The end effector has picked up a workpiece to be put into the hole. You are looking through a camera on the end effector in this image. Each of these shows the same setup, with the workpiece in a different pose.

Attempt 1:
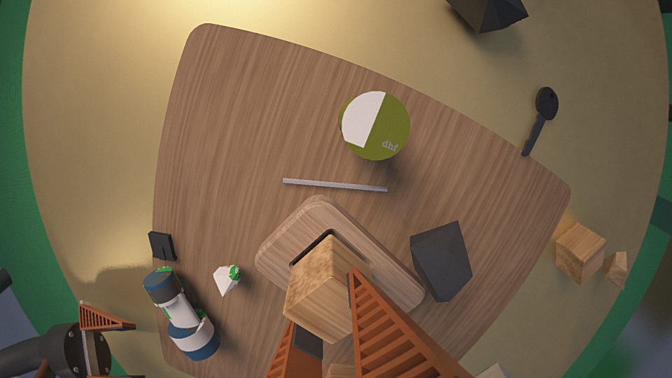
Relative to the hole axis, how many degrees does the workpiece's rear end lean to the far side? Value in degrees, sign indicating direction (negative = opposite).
0.1
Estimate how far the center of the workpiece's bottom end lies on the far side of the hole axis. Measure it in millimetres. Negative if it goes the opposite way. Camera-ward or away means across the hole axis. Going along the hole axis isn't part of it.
0.1
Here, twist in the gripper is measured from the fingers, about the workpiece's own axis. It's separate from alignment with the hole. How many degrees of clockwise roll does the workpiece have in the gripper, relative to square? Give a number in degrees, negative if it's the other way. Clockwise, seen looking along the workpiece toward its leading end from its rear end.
0.0
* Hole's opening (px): (331, 266)
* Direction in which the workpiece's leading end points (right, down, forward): [-0.03, -0.31, 0.95]

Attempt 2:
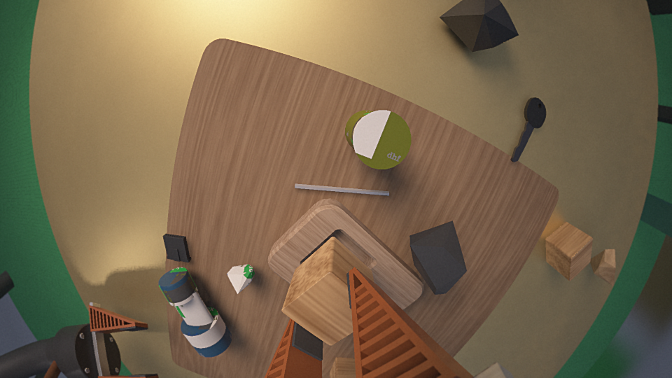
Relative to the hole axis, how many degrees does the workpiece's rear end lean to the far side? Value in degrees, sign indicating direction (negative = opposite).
-4.6
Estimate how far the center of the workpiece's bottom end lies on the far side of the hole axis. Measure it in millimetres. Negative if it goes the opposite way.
-4.7
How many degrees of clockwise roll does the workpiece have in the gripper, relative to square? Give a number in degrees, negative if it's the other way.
-0.1
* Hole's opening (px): (338, 263)
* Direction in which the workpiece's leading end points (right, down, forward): [0.03, -0.23, 0.97]

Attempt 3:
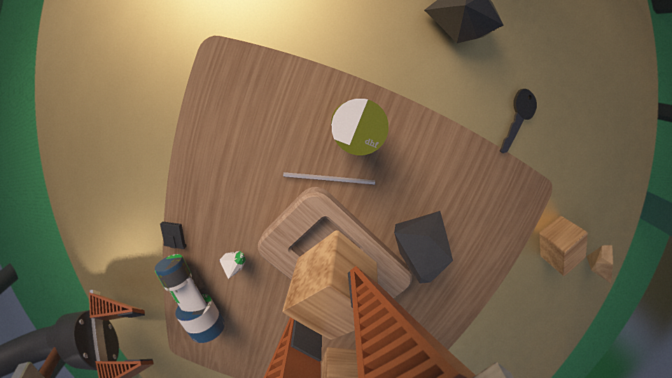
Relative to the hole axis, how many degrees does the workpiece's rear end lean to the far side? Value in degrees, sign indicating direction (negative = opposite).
9.9
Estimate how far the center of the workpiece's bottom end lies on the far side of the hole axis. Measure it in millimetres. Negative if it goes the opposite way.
-6.9
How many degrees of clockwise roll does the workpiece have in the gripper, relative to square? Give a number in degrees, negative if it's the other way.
-0.3
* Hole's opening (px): (325, 250)
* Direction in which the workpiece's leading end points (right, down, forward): [0.09, -0.46, 0.88]

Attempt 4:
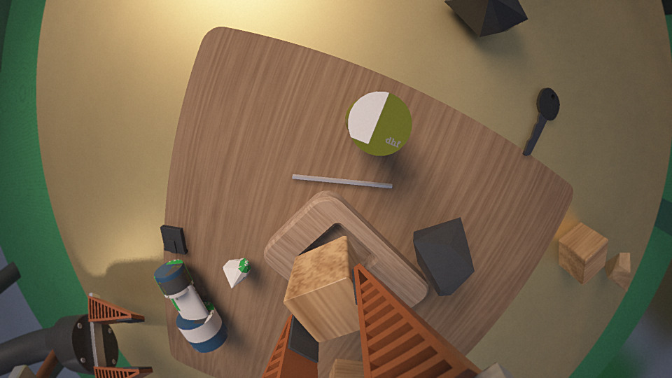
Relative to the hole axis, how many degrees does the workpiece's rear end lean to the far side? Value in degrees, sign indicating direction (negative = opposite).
0.0
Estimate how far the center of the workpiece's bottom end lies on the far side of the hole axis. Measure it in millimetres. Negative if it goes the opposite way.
0.4
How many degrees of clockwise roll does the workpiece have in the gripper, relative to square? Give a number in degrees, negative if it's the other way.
17.4
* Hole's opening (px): (337, 259)
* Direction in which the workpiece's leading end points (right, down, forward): [0.01, -0.30, 0.95]

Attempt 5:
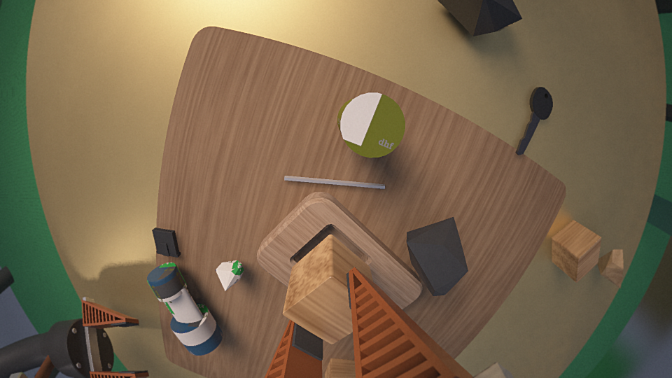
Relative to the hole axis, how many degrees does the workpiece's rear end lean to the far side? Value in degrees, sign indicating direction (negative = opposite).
0.0
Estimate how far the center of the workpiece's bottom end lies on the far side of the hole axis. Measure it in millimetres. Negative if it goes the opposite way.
0.0
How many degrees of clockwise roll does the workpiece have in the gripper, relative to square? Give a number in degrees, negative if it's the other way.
0.0
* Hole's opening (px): (330, 261)
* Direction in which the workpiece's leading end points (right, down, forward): [-0.03, -0.31, 0.95]

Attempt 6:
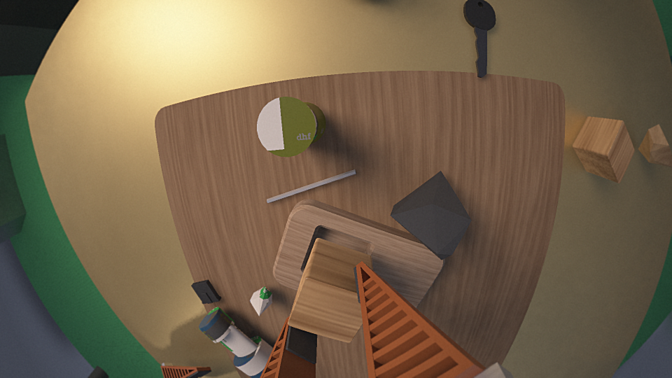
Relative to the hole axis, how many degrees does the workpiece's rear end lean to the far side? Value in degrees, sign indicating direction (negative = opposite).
0.0
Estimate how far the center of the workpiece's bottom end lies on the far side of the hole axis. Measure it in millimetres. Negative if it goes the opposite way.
0.0
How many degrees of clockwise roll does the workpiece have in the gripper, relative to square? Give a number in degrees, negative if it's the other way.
-25.3
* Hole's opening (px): (336, 259)
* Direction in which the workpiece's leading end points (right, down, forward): [0.06, -0.28, 0.96]

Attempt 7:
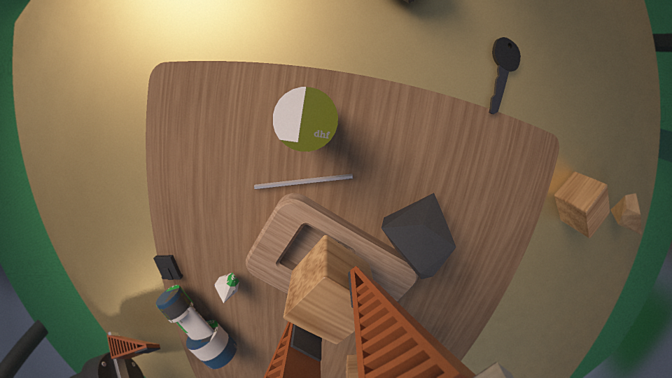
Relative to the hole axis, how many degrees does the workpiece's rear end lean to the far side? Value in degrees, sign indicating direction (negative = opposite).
-0.2
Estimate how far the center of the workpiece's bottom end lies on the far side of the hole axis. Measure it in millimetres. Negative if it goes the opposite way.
0.3
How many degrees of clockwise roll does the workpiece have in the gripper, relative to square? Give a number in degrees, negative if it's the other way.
-6.3
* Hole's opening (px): (314, 259)
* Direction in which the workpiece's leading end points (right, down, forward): [-0.03, -0.30, 0.95]

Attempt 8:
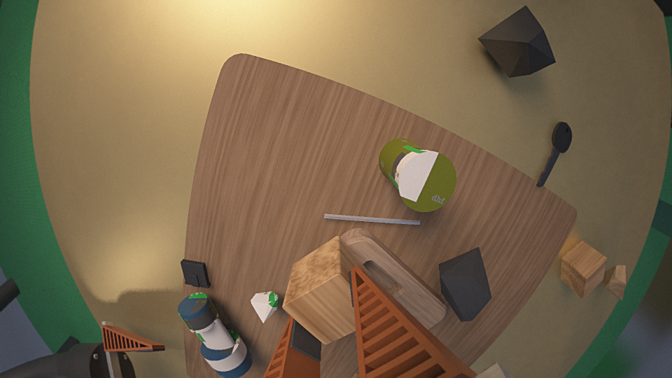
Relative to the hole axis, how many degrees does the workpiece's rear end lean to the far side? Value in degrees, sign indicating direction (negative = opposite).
-3.2
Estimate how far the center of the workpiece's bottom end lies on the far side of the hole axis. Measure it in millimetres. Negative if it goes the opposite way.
-22.9
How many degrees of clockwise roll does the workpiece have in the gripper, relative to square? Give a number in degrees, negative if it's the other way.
8.4
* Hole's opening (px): (367, 292)
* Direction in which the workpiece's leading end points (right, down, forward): [-0.01, -0.26, 0.97]
